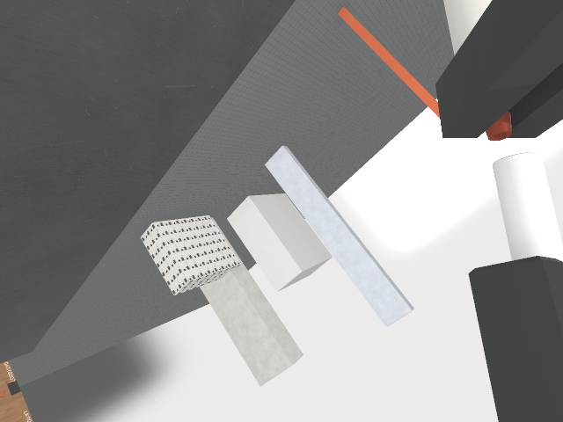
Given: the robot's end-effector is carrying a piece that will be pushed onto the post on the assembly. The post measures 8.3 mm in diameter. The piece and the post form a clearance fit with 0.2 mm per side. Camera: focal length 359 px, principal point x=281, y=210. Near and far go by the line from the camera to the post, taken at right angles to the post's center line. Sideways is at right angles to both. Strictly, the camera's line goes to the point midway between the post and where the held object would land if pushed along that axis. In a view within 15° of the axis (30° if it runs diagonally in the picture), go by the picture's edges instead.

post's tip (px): x=499, y=136
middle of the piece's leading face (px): x=515, y=158
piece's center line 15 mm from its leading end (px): x=525, y=205
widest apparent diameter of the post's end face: 24 px
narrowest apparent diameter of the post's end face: 9 px
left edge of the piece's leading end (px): x=491, y=164
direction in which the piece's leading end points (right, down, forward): [-0.09, -0.98, 0.19]
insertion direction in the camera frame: [-0.01, -0.95, 0.32]
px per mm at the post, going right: 3.8
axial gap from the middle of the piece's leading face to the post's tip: 6.8 mm
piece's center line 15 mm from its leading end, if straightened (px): x=526, y=203
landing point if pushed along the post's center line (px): x=511, y=139
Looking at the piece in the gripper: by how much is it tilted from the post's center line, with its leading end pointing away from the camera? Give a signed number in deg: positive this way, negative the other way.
-9
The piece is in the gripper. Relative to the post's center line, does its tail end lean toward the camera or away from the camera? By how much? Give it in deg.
away, 9 degrees
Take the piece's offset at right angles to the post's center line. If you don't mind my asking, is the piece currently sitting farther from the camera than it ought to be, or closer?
farther
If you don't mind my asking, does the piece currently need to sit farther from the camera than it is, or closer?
closer
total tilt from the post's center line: 9 degrees
